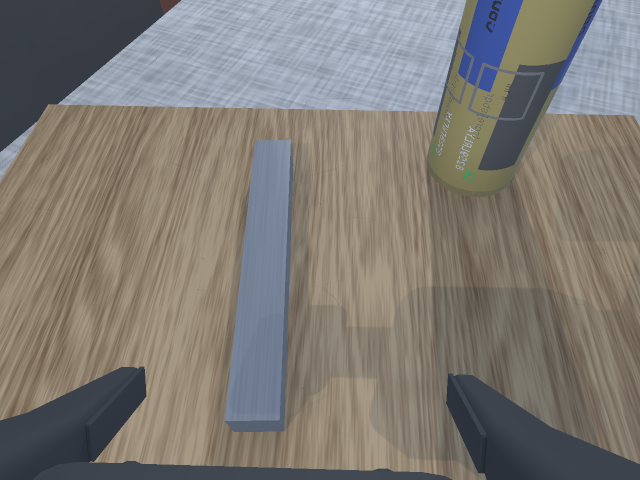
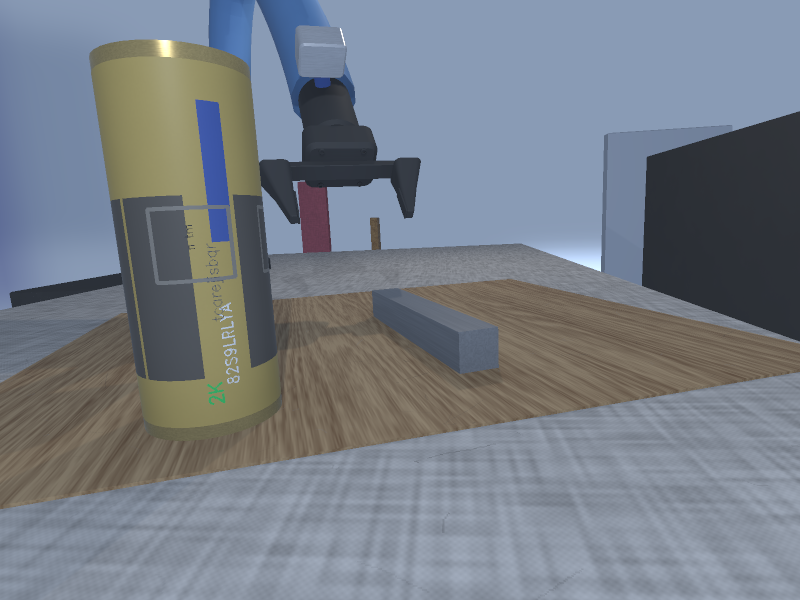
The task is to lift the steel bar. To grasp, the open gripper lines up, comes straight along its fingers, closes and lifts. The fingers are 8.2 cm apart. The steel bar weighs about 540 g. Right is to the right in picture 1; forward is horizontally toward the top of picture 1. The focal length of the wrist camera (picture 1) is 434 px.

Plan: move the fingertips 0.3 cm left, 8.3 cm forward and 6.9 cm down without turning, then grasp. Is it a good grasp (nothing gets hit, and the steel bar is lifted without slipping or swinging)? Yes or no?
Yes

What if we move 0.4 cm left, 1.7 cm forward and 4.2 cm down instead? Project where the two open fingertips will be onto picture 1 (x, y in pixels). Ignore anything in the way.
(184, 369) and (403, 374)

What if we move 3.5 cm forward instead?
(170, 271) and (428, 275)
